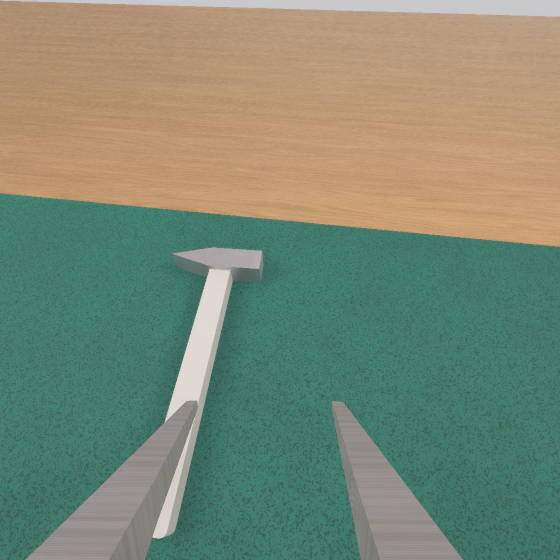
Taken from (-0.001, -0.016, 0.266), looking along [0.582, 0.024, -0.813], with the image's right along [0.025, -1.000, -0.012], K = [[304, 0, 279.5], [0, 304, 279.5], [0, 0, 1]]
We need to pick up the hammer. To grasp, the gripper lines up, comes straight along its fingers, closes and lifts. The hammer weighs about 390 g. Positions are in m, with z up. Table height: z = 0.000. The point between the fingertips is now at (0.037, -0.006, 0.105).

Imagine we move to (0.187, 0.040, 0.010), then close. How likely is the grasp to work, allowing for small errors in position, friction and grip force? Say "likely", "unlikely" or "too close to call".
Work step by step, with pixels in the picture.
Open fingertips: (201, 274) and (266, 274)
Their height above the table: 0.010 m
Way in: clear.
The fingers overlap it by 0.015 m from their tips.
Width at the pads: 0.053 m
Once gripped, the pads press on it about 5° from head-on.
Weight: about 390 g
Center of mass: (223, 276)
The pads can hold that.
Answer: likely
